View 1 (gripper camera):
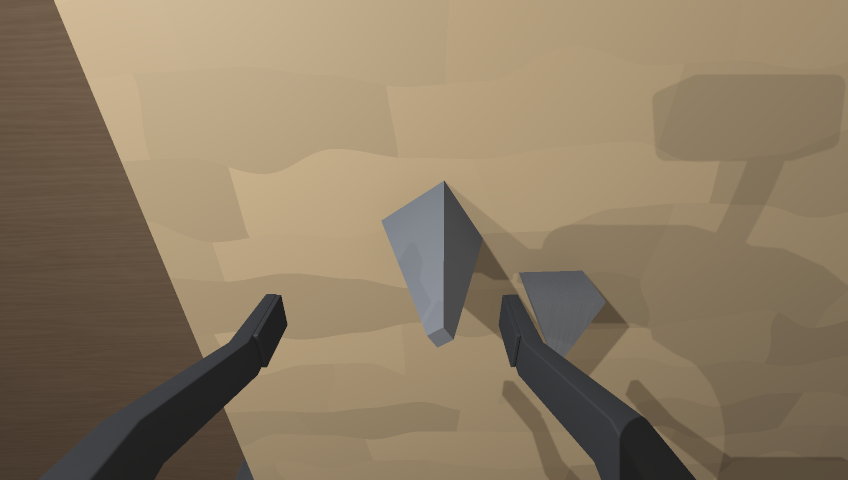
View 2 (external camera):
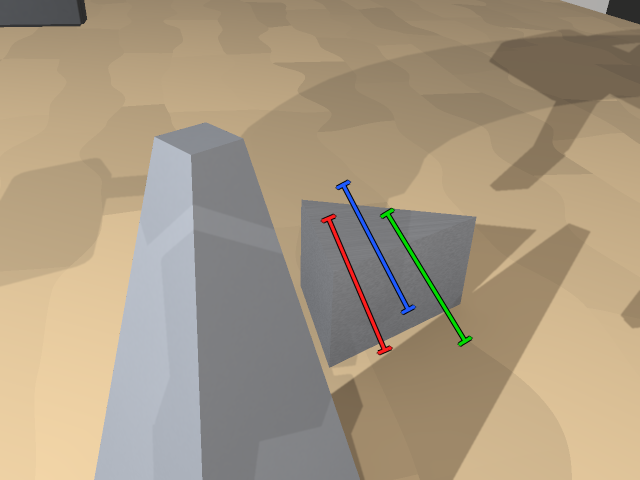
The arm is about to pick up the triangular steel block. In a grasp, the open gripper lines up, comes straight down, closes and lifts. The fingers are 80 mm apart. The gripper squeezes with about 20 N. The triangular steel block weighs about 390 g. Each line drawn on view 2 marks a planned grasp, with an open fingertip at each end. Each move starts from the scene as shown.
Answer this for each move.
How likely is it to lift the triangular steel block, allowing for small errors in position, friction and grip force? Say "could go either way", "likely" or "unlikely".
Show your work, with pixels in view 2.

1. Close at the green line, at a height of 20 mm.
Open fingertips: (387, 213) and (465, 341)
Way in: clear.
The fingers overlap it by 18 mm from their tips.
Width at the pads: 20 mm
Once gripped, the pads press on it about 20° from head-on.
Weight: about 390 g
Center of mass: (367, 273), 19 mm horizontally from the middle of where it's gripped
The pads can hold that.
Answer: likely

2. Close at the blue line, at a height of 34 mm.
Open fingertips: (343, 184) and (408, 309)
Way in: clear.
The fingers overlap it by 4 mm from their tips.
Width at the pads: 36 mm
Once gripped, the pads press on it about 20° from head-on.
Weight: about 390 g
Center of mass: (367, 273), 1 mm horizontally from the middle of where it's gripped
The pads can hold that.
Answer: likely
